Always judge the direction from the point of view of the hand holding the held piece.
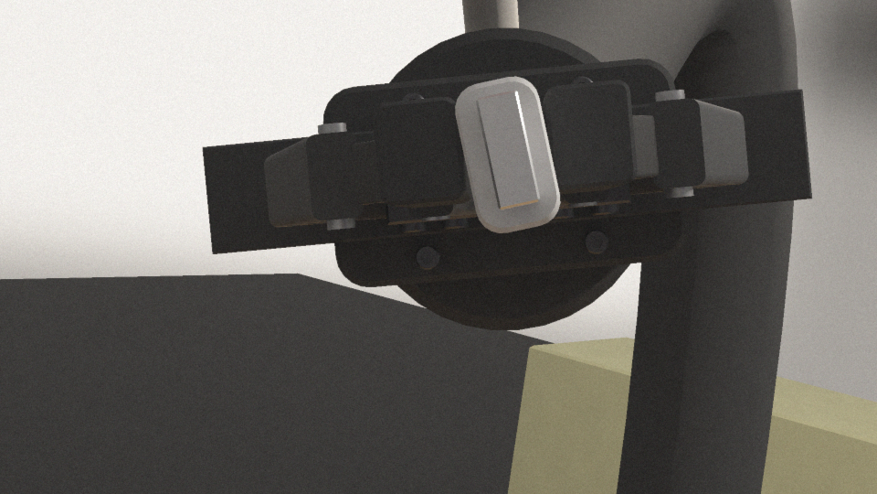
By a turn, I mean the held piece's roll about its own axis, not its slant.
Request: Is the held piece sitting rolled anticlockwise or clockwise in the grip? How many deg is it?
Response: 7° clockwise
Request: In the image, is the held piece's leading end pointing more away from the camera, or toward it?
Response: toward
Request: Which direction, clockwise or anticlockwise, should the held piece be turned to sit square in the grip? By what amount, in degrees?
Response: 7° anticlockwise
